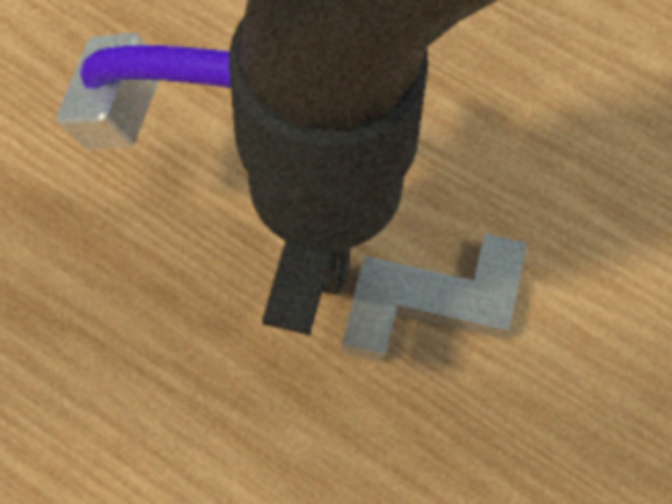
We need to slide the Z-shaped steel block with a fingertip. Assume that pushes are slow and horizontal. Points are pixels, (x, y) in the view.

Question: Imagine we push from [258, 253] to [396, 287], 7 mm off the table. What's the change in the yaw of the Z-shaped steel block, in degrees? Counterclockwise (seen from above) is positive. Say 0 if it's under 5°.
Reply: 0
